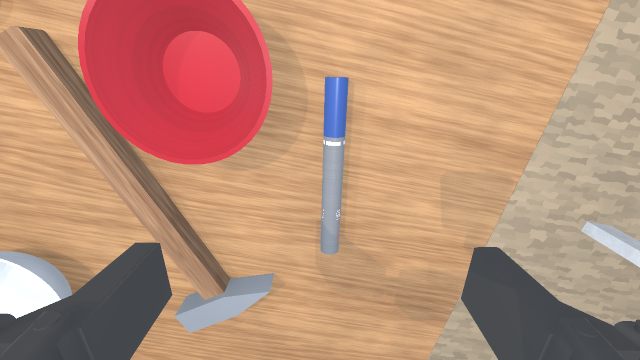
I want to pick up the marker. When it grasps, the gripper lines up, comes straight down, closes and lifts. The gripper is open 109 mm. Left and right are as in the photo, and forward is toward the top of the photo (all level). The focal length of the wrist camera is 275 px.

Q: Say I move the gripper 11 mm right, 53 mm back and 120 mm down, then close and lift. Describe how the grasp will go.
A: It's held firmly, and lifts cleanly.

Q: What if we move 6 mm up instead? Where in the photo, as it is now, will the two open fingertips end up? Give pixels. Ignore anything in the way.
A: [158, 281] and [475, 285]

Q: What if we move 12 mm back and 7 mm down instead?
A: [181, 281] and [452, 285]
